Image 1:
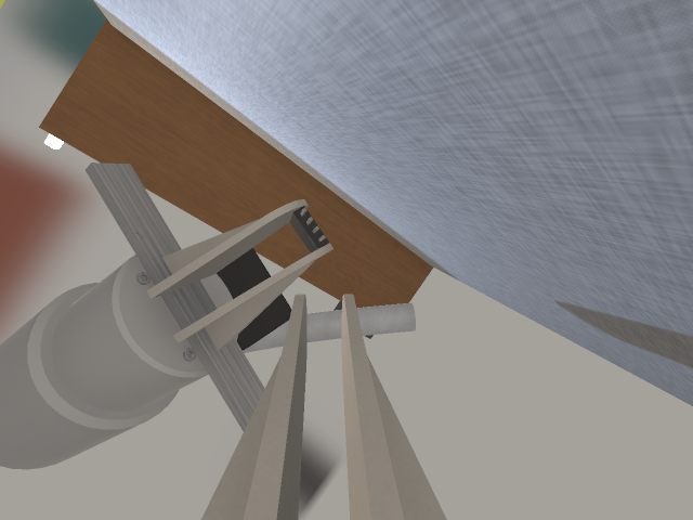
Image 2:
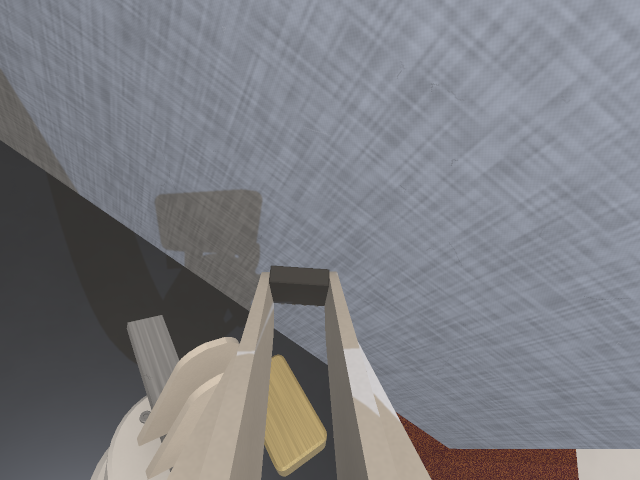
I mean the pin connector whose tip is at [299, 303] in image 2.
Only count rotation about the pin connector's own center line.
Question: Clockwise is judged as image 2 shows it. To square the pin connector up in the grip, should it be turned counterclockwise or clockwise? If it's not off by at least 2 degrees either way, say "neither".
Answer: Counterclockwise
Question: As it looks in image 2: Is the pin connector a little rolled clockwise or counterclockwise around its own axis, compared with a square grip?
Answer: Clockwise
